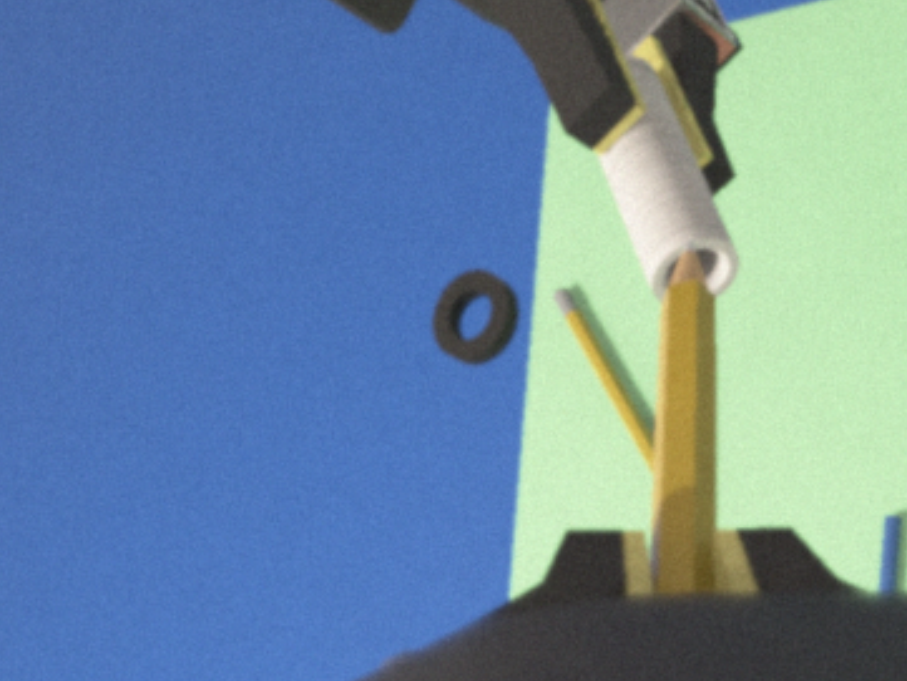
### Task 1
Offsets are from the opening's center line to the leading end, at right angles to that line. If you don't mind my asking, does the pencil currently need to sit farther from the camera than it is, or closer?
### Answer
farther

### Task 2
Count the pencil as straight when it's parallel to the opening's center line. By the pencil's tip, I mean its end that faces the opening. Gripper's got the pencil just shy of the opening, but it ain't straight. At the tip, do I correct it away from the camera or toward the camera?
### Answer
Toward

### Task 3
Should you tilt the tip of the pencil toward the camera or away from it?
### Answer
toward

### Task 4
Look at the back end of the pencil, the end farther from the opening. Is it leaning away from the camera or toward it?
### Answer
Toward it

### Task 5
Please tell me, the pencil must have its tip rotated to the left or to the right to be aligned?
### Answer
To the left.

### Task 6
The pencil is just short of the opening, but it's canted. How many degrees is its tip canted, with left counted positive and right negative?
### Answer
-13°
